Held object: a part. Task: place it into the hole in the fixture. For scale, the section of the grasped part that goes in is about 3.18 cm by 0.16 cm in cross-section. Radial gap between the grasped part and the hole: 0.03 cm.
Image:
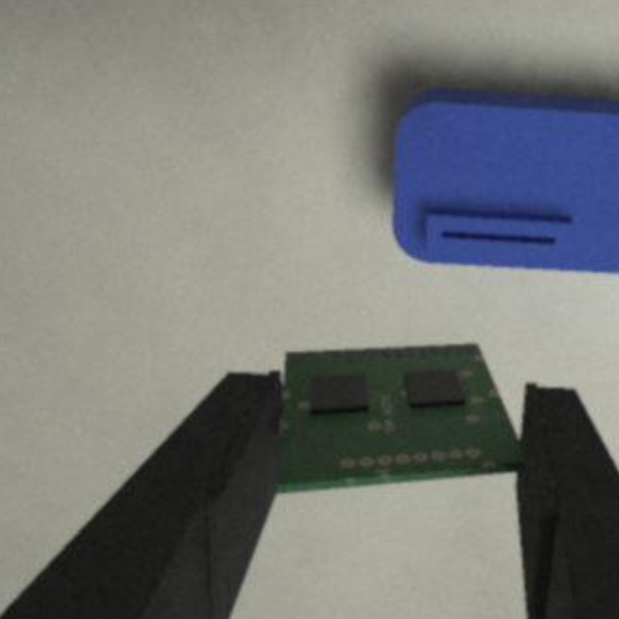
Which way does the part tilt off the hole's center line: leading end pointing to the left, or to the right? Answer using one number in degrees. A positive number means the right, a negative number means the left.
-11

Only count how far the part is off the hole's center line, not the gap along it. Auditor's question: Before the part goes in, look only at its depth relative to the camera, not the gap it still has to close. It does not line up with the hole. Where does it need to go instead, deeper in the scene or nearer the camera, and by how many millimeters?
Deeper in the scene, 9.7 mm

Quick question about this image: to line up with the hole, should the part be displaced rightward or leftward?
It should be displaced rightward.
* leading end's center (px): [384, 351]
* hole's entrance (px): [498, 237]
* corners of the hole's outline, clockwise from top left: [441, 230], [555, 237], [555, 244], [441, 237]
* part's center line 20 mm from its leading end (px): [396, 419]
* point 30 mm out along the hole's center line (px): [503, 280]
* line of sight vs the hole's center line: 20°
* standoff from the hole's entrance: 0.0845 m
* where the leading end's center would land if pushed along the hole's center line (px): [419, 201]
